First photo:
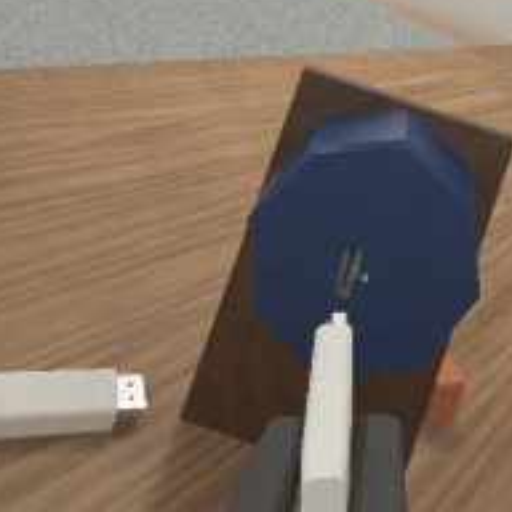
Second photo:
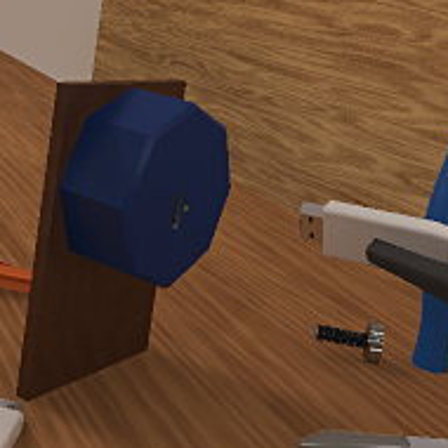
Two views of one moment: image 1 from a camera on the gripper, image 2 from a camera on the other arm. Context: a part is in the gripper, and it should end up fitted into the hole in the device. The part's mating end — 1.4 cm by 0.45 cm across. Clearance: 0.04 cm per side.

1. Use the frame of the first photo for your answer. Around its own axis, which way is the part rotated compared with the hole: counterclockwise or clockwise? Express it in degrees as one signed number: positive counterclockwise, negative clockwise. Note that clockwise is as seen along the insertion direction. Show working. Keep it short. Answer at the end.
Across its leading end, its midline runs from [325, 345] to [345, 343]
Matched to the hole, that would run from [326, 341] to [344, 347]
So it's rolled about 19° counterclockwise
Final answer: 19
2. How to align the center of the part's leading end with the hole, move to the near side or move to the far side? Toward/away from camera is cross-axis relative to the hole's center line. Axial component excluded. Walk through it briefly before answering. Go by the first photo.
The first photo: leading end at [335, 344], hole at [348, 271]
The second photo: leading end at [302, 222], hole at [177, 210]
Let g be the gap along the axis, d the offset away from the first photo's camera, and s the offset to the right in the first photo
s ≈ 0.9 mm
In the first photo it looks 14.6 mm out along the axis: 0.47 g + 0.89 d = 14.6
In the second photo it looks 42.3 mm out along the axis: 0.86 g + 0.21 d + 0.47 s = 42.3
Solving: g = 51.3 mm, d = -10.7 mm
Final answer: far side
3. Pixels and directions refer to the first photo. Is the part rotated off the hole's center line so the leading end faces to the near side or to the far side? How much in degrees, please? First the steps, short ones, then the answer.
Leading end at [335, 344]
30 mm back along its center line: [328, 439]
If it were straight, that would be at [313, 445]
The difference has a component of 9.0 px to the near side
At about 5.58 px/mm, that's 9.0 / 5.58 = 1.6 mm
Its tail end leans asin(1.6 / 30) = 3° that way, so its leading end points to the far side
Final answer: far side, 3°
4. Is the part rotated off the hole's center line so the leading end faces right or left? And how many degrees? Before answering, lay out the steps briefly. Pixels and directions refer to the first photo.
Leading end at [335, 344]
30 mm back along its center line: [328, 439]
If it were straight, that would be at [313, 445]
The difference has a component of 14.1 px right
At about 5.34 px/mm, that's 14.1 / 5.34 = 2.6 mm
Its tail end leans asin(2.6 / 30) = 5° that way, so its leading end points left
Final answer: left, 5°
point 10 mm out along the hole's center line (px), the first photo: [344, 290]
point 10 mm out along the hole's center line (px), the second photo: [199, 217]
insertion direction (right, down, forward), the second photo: [-0.76, -0.16, 0.63]
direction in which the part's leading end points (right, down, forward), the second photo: [-0.82, -0.10, 0.57]
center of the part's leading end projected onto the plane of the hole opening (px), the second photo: [180, 183]
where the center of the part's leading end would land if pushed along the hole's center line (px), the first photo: [358, 237]
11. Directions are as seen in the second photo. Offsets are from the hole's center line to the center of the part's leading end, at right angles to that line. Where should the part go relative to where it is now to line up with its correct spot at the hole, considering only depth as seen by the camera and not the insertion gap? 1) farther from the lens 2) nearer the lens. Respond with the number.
1
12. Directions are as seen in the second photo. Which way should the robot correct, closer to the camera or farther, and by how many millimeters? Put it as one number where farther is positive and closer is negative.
+3.4 mm
